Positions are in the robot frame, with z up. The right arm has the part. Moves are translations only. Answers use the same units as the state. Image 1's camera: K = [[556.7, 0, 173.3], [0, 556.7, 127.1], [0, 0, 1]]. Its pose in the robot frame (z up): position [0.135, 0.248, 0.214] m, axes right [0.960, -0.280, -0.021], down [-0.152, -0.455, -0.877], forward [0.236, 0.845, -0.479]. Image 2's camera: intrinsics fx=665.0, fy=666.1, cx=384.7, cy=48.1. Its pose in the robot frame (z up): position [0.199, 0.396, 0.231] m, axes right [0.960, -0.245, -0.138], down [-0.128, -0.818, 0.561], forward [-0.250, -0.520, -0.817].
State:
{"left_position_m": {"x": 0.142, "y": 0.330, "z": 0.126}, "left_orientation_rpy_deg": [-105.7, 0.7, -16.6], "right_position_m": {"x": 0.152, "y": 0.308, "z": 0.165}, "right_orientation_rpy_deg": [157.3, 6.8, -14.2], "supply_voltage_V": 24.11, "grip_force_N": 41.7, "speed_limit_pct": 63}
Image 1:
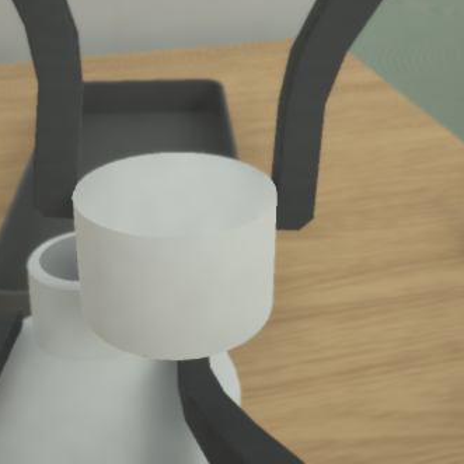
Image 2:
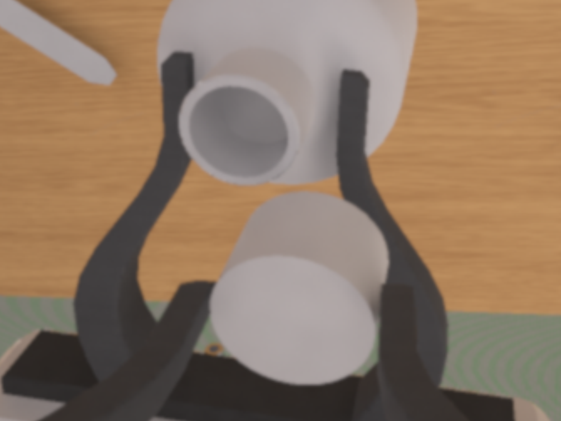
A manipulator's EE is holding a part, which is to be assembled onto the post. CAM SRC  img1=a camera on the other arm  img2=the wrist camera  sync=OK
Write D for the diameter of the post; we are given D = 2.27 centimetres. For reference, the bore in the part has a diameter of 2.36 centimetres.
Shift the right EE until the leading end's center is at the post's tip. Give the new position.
{"x": 0.142, "y": 0.331, "z": 0.156}

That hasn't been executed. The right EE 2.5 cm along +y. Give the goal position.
{"x": 0.152, "y": 0.333, "z": 0.165}
